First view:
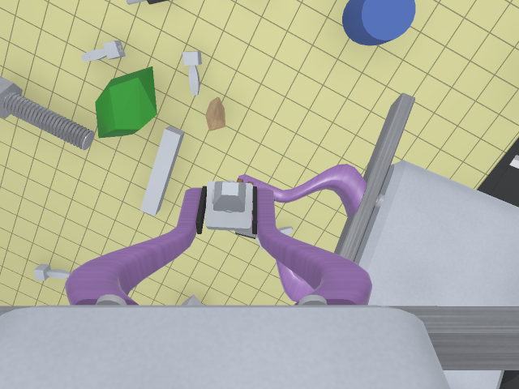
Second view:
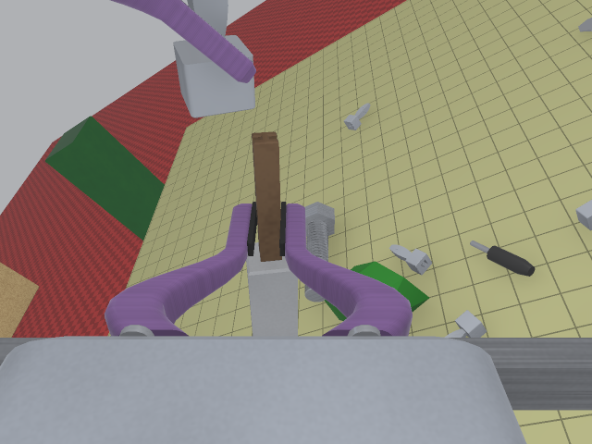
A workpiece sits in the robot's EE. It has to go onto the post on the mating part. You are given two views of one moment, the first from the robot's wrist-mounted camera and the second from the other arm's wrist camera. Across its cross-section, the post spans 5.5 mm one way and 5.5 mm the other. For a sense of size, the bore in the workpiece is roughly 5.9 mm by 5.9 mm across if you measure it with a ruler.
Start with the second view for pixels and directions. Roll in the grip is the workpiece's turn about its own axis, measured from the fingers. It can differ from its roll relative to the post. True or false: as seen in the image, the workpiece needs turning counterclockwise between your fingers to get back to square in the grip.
True
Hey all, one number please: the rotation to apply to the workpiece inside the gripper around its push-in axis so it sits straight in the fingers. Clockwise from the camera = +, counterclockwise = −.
-2°
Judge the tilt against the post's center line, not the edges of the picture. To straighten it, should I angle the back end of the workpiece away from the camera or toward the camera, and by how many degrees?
Away from the camera, 4 degrees
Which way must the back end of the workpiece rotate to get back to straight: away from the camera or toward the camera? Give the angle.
Away from the camera, 4°
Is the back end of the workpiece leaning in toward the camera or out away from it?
toward
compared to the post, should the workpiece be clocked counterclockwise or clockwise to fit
clockwise
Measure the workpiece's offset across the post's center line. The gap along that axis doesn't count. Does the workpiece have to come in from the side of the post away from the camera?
Yes
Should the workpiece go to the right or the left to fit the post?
It should go to the right.
